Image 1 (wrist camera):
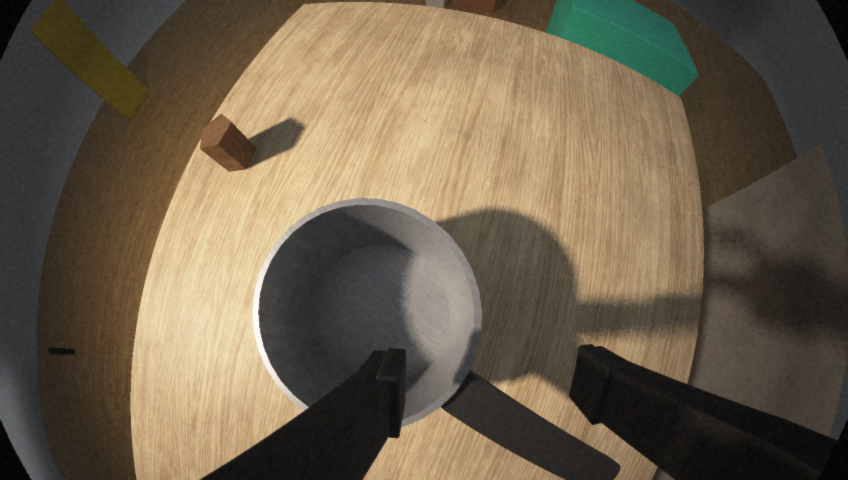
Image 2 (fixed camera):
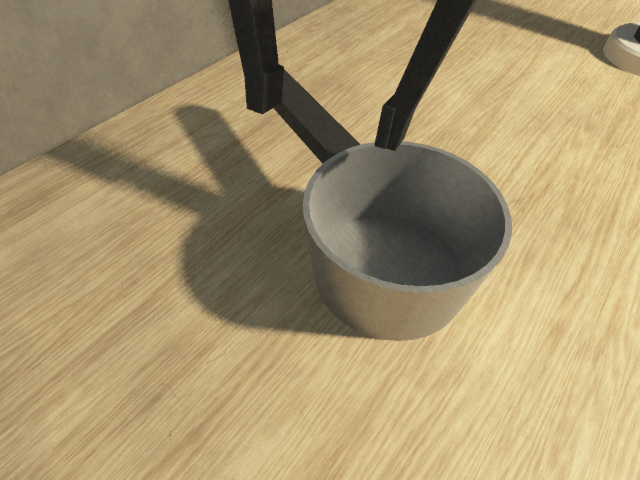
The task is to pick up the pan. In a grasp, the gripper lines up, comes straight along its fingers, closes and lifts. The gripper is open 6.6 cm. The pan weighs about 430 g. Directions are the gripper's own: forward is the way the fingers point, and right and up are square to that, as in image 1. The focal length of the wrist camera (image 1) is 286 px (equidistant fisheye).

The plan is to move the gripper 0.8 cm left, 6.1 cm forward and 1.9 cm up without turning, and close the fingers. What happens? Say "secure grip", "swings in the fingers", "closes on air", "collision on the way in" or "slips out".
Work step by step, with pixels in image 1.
Open fingertips: (402, 293) and (518, 295)
Their height above the table: 2.9 cm
Way in: clear.
The fingers overlap it by 3.6 cm from their tips.
Width at the pads: 1.1 cm
Once gripped, the pads press on it about 15° from head-on.
Weight: about 430 g
Center of mass: (384, 324)
The pads can hold that.
Answer: secure grip
